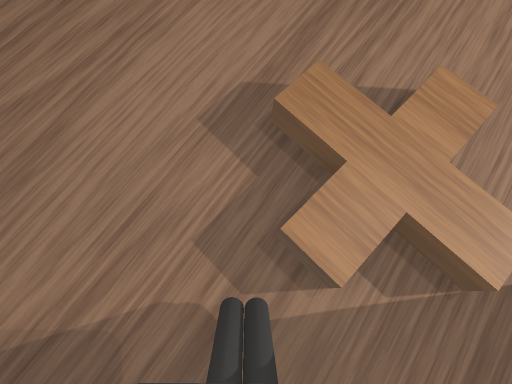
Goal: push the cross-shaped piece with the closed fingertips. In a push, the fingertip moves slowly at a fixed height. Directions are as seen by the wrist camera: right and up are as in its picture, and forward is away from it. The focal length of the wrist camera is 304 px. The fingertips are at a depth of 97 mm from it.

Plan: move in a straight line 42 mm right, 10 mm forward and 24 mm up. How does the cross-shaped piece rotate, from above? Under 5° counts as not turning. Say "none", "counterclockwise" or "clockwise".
counterclockwise
